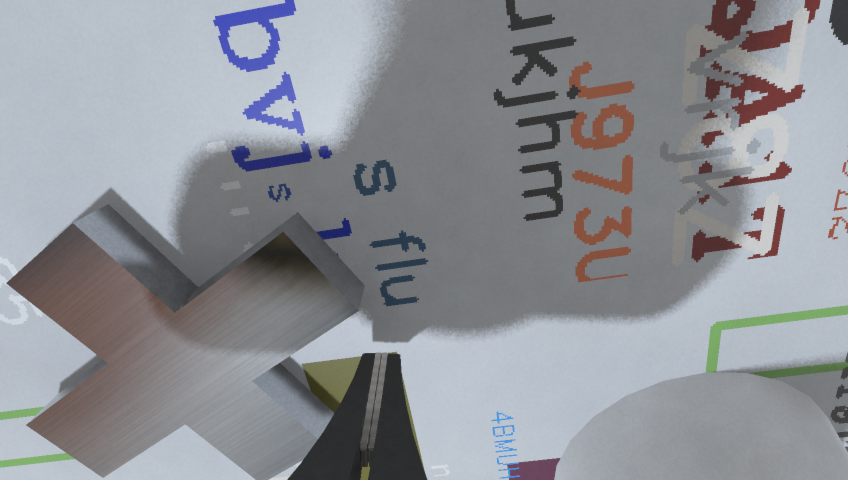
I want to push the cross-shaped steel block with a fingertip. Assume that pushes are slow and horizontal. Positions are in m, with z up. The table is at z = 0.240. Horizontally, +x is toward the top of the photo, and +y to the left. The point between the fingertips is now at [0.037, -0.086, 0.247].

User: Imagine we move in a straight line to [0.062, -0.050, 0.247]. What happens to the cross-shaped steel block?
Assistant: It slides, and turns counterclockwise by about 35° (seen from above).
